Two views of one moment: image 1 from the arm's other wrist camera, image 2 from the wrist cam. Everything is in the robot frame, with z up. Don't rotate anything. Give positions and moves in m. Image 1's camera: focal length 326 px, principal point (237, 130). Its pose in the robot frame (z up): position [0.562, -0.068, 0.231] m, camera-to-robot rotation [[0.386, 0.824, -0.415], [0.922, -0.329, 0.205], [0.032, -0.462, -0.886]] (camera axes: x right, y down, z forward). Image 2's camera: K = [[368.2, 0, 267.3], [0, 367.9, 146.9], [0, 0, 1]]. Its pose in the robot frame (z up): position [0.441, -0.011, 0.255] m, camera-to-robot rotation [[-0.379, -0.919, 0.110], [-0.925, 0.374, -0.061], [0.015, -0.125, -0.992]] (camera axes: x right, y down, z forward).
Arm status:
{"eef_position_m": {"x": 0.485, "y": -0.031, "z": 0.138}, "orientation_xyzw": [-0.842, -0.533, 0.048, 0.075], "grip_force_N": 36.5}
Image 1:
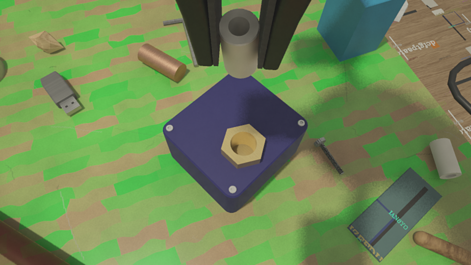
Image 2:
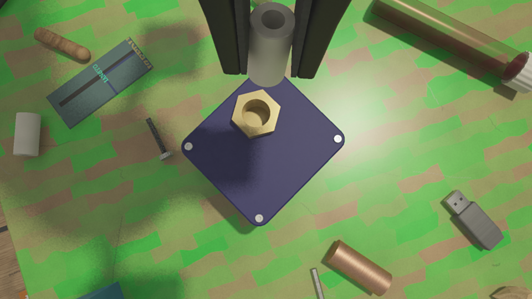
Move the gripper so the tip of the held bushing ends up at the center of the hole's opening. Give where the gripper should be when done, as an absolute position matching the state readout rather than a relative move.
{"x": 0.488, "y": -0.027, "z": 0.061}
